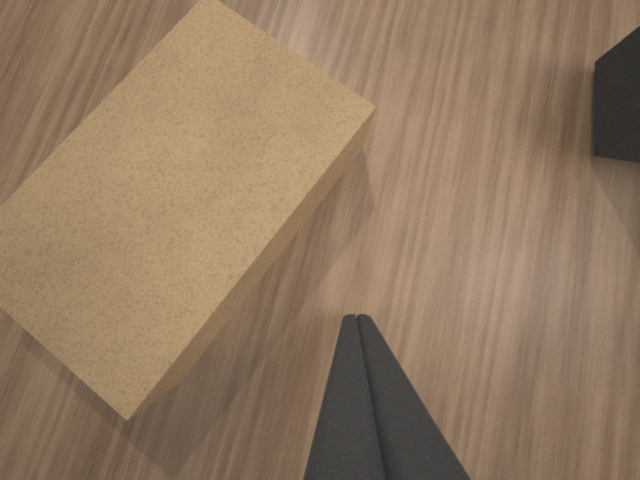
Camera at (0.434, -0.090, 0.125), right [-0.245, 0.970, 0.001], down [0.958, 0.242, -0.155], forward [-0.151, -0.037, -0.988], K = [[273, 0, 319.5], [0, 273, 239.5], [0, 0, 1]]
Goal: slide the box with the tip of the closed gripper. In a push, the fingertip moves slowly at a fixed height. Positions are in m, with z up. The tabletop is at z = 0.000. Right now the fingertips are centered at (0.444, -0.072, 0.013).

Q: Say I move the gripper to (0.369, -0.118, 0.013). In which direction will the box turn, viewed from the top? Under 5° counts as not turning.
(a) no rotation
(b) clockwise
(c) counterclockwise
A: c

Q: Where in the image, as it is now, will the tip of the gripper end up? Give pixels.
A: (292, 124)

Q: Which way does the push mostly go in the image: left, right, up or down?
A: up

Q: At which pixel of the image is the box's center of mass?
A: (192, 194)
